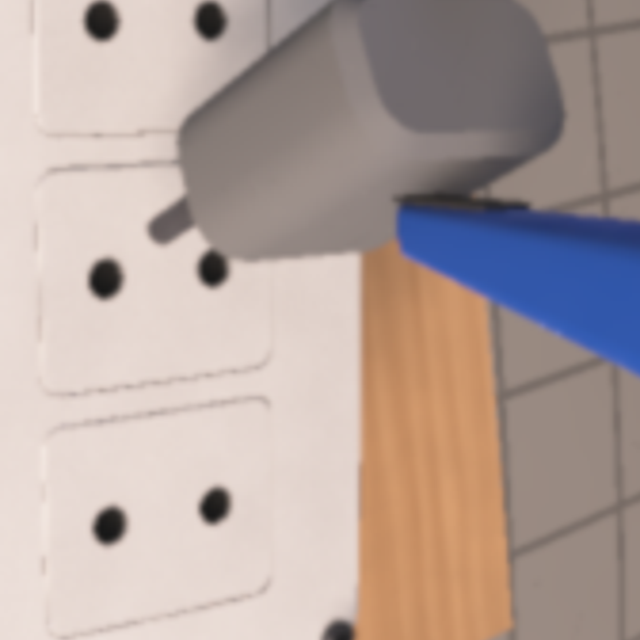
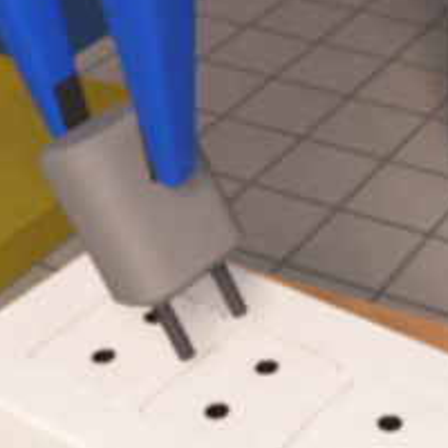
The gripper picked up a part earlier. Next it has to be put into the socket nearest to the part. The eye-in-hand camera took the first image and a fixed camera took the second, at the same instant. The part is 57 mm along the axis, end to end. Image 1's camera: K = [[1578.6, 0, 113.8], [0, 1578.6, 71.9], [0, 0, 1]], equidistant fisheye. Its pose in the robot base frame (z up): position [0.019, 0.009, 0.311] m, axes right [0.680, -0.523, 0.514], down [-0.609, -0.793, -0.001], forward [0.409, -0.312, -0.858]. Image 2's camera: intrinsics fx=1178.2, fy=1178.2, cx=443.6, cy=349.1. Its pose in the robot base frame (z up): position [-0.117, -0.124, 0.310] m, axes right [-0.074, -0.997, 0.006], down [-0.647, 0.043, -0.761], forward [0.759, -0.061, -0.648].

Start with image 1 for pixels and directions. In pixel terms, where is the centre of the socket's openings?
(161, 273)

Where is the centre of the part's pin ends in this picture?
(215, 228)

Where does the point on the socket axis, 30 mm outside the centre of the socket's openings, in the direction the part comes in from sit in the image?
(282, 297)

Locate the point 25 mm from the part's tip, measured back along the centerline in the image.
(312, 164)

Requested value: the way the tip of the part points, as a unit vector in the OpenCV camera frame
[-0.45, 0.41, 0.79]

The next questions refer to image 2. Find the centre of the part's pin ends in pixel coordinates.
(215, 335)

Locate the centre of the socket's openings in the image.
(242, 388)

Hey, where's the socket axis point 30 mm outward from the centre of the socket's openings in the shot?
(228, 292)

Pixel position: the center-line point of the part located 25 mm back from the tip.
(169, 246)

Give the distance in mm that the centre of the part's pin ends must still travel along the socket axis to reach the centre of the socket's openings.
12.6 mm

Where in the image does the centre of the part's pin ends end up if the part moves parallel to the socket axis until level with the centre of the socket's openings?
(221, 374)

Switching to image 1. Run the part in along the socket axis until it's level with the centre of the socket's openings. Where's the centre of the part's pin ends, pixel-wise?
(167, 221)

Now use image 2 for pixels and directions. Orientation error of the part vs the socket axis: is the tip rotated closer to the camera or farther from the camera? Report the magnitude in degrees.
17° closer

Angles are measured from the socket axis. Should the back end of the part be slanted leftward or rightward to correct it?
It should be slanted rightward.

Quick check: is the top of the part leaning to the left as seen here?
Yes.

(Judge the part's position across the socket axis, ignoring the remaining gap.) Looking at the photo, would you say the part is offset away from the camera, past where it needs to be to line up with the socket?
Yes

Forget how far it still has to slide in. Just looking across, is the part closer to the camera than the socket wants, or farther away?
farther away

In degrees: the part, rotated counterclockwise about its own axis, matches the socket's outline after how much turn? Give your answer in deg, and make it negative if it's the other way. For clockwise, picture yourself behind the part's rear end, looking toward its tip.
1

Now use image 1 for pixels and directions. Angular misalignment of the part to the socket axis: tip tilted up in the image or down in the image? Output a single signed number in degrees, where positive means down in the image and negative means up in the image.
23

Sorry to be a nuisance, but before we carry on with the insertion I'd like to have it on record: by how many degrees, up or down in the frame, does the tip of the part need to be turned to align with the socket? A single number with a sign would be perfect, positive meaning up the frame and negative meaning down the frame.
+23°
